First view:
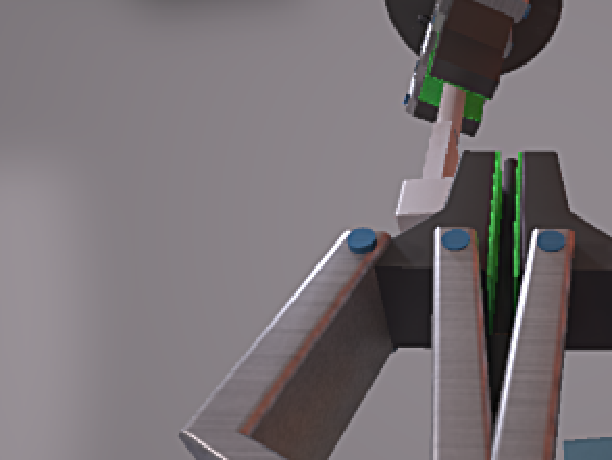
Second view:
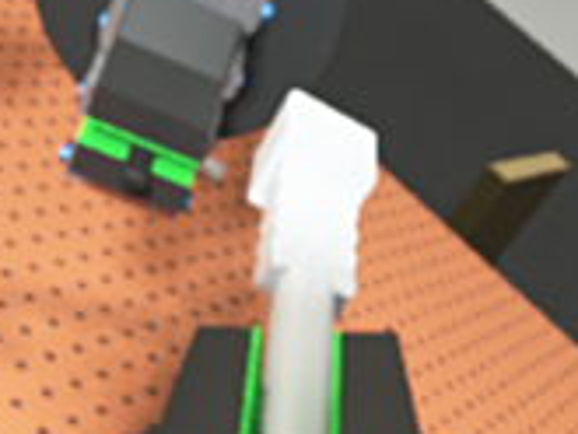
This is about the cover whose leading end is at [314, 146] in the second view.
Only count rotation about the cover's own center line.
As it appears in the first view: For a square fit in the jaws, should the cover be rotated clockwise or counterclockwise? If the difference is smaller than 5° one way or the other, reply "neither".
Clockwise
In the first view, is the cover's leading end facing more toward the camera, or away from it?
Toward
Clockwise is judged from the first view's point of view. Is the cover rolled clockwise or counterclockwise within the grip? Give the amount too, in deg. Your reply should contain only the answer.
Counterclockwise, 28.7°
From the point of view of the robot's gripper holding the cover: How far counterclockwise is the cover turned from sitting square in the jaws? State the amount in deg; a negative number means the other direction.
-28.7
